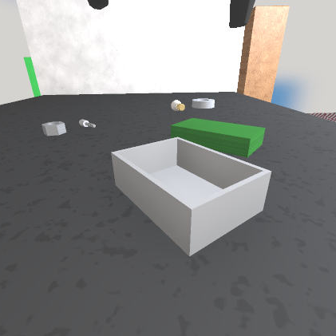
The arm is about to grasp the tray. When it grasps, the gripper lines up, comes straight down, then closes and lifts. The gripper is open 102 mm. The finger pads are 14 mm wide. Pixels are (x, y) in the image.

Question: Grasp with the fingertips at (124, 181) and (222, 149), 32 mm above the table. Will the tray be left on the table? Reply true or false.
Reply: false
